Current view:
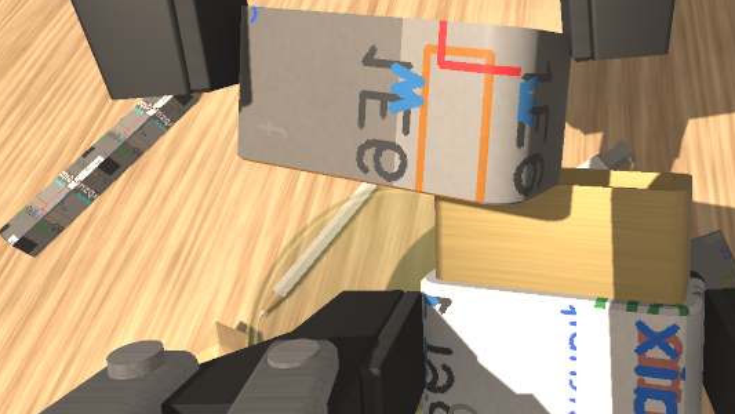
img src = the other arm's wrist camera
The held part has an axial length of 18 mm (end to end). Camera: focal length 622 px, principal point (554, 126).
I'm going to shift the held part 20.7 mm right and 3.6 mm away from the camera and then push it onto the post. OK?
Not yet. Tilt the held part's tail end 5° left, pivoting on its leading end. Roll it 5° counterclockwise, as seen from its tail end. Then make that move, and slide it straight on.

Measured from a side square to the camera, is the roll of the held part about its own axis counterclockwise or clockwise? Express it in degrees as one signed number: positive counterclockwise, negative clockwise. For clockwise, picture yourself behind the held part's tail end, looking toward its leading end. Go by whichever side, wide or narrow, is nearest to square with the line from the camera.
-34

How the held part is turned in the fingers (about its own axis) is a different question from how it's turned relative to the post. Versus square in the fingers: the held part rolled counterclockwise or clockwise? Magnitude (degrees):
Clockwise, 24°
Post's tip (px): (563, 175)
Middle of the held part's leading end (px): (399, 168)
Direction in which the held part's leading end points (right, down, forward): [-0.09, 0.99, 0.12]
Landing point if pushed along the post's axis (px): (399, 183)
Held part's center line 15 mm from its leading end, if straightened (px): (396, 45)
